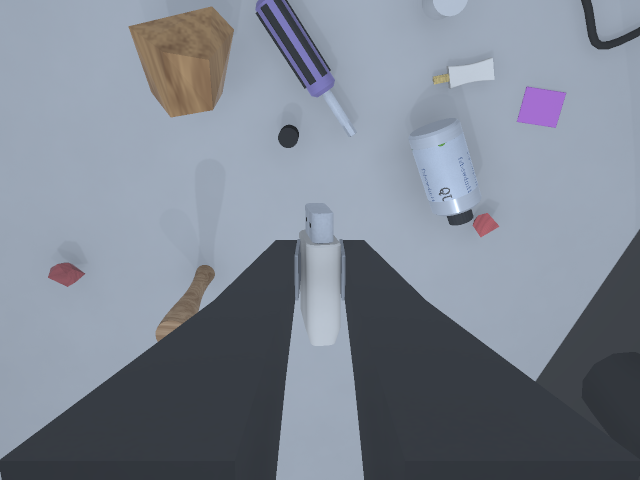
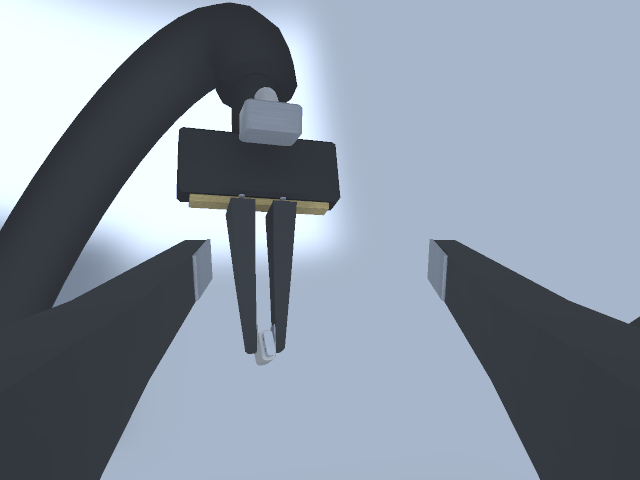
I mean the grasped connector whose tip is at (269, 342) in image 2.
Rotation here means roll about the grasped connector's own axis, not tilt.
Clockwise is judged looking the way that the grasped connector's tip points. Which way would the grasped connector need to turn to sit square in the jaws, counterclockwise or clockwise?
counterclockwise
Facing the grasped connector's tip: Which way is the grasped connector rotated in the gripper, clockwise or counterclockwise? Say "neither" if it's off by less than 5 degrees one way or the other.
counterclockwise
